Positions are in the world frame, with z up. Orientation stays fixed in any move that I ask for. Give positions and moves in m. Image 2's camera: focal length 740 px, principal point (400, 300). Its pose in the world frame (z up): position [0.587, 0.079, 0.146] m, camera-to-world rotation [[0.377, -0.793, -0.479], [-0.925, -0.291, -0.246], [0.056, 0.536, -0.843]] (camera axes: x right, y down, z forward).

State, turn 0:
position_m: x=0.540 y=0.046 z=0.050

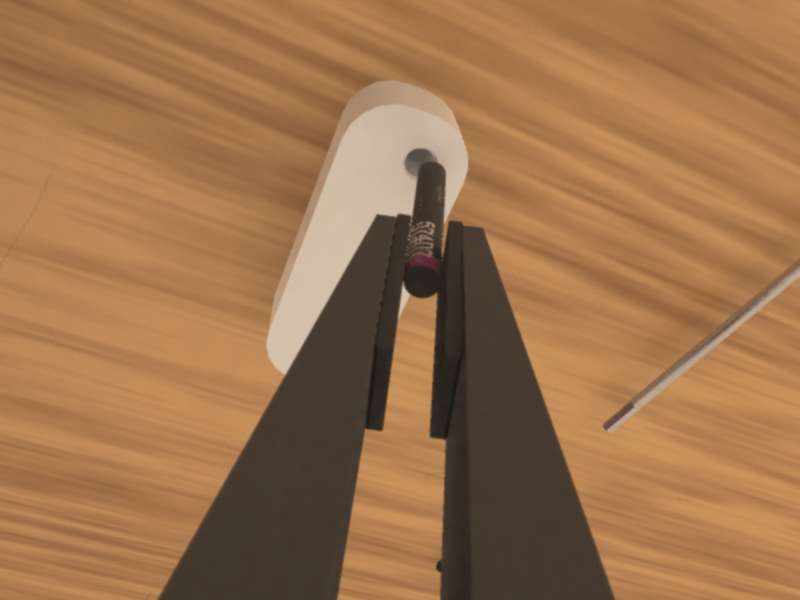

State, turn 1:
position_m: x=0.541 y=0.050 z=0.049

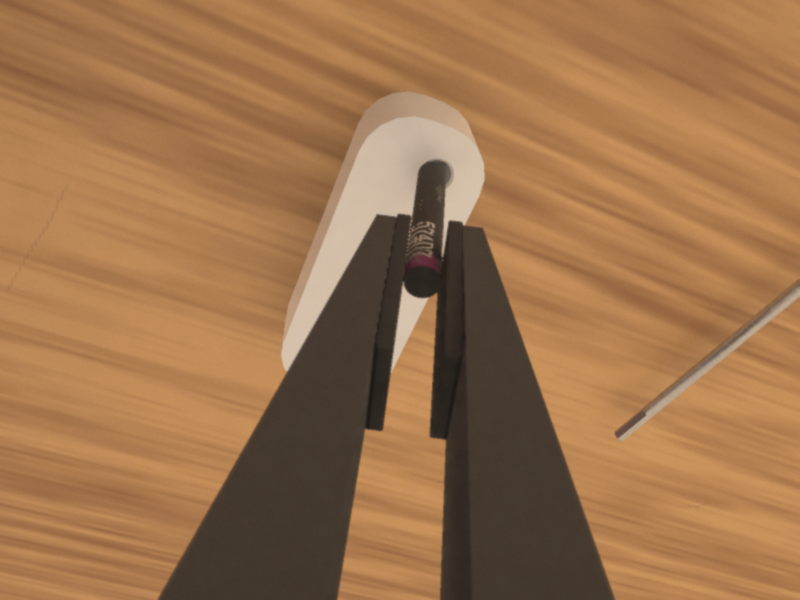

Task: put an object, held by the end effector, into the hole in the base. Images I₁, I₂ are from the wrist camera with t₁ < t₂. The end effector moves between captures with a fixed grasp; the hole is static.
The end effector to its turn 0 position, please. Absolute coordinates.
x=0.540 y=0.046 z=0.050
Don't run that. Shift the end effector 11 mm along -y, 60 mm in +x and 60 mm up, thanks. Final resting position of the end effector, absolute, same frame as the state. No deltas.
x=0.601 y=0.039 z=0.109
